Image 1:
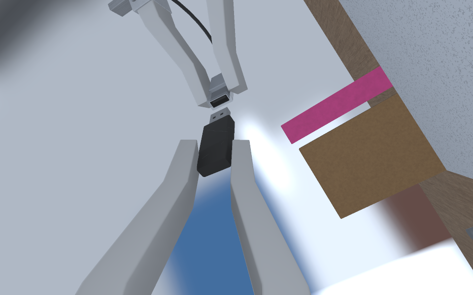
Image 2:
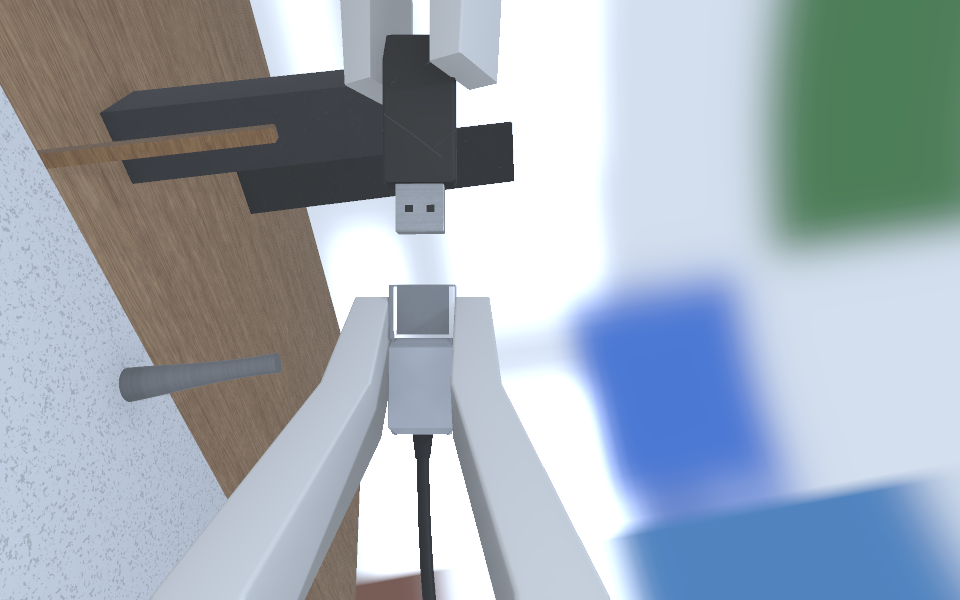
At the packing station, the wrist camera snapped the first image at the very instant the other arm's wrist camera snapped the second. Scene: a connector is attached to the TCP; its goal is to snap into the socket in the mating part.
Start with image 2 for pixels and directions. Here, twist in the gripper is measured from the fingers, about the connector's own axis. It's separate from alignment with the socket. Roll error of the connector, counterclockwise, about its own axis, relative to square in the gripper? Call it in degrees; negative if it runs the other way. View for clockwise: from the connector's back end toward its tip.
29.0
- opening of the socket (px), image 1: (219, 101)
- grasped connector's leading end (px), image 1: (220, 113)
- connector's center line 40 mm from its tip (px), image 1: (215, 156)
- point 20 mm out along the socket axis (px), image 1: (217, 118)
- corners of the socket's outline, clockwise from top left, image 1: (209, 102), (225, 94), (229, 100), (213, 107)
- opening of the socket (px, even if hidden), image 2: (423, 285)
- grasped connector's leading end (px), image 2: (420, 233)
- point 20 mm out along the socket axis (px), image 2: (423, 204)
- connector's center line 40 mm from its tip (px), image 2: (420, 74)
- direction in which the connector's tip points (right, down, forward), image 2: [0.01, 1.00, -0.03]
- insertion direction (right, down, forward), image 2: [0.00, 1.00, -0.04]
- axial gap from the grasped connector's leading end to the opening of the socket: 13.2 mm
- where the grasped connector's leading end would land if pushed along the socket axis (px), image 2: (420, 285)
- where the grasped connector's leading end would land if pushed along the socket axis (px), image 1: (222, 102)
